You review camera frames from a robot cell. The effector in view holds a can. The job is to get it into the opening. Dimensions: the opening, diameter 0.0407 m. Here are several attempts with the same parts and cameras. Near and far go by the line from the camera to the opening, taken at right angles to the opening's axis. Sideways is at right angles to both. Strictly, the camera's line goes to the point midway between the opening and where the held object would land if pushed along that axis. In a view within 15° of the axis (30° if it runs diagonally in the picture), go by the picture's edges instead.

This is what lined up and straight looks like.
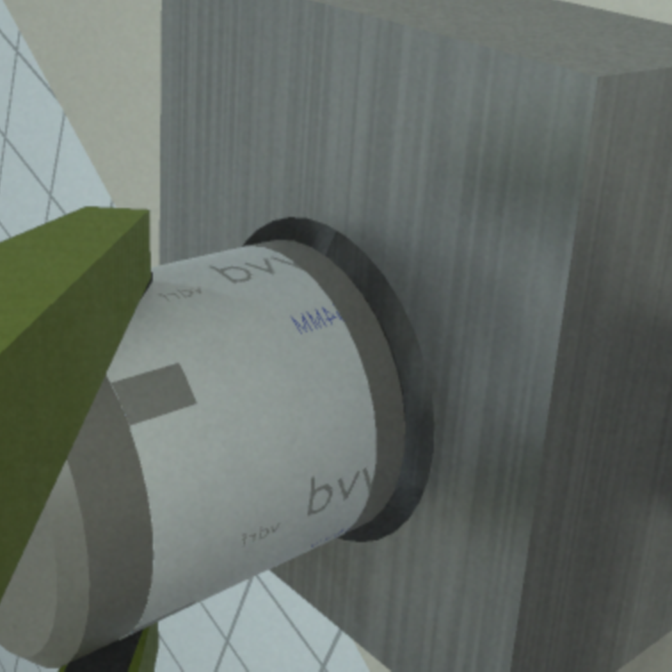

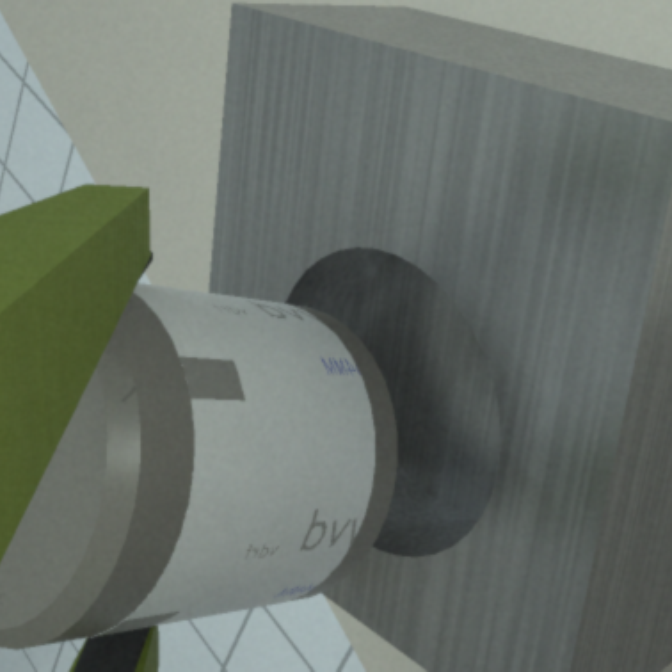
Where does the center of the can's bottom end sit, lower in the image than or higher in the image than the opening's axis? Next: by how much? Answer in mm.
lower, 1.9 mm
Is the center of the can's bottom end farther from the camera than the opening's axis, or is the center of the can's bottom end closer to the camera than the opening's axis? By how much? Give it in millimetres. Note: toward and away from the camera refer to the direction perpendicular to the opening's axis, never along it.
farther, 5.8 mm
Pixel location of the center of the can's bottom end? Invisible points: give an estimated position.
(292, 449)

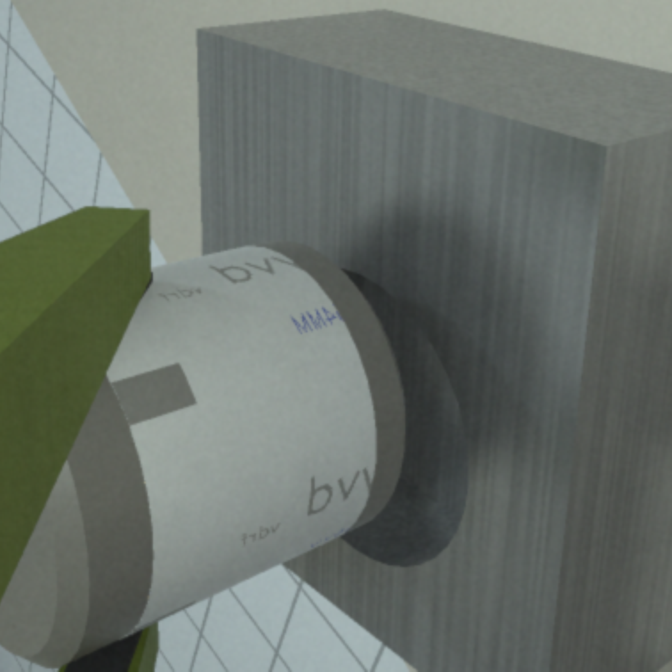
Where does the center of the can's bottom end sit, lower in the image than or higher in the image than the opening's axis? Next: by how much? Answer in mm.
higher, 6.2 mm
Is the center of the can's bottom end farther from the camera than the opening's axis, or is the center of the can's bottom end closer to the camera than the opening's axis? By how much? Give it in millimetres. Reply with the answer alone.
closer, 6.7 mm
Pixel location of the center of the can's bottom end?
(315, 381)

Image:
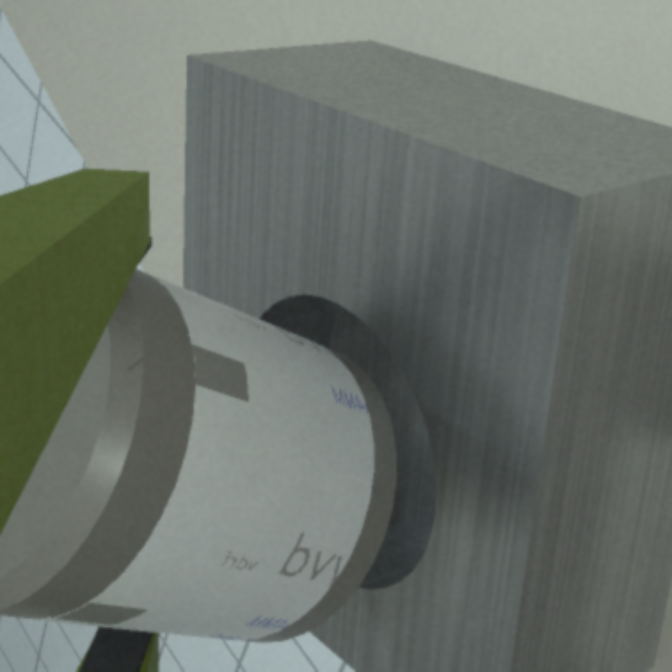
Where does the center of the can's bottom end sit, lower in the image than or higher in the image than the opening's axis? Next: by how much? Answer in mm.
lower, 3.8 mm
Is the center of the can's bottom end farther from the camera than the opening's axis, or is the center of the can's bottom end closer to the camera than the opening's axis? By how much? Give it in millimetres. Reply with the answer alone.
closer, 4.7 mm
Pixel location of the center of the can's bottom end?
(290, 490)
